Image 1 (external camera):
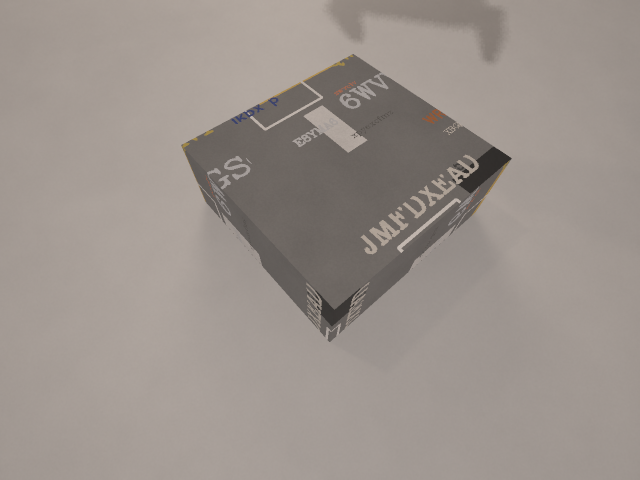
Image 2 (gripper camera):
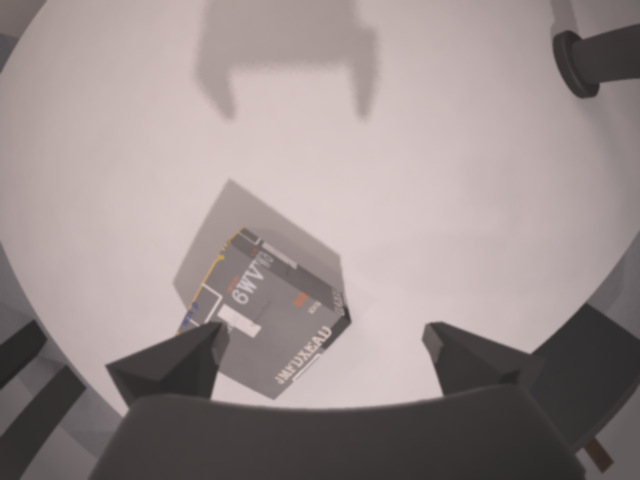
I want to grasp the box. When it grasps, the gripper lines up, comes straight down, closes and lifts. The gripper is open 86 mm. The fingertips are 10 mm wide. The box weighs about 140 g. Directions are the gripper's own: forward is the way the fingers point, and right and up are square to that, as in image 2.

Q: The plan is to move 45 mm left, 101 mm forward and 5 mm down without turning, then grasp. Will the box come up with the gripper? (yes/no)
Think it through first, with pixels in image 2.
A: Open fingertips: (213, 261) and (318, 263)
Their height above the table: 17 mm
Way in: a finger hits the box at (200, 287).
Answer: no

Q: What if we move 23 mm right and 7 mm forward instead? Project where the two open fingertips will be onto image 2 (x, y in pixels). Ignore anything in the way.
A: (282, 325) and (458, 319)

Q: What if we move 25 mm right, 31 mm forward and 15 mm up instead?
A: (291, 275) and (448, 274)

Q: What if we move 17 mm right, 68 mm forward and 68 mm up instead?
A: (281, 167) and (419, 173)

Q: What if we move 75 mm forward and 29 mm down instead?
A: (262, 305) and (379, 306)
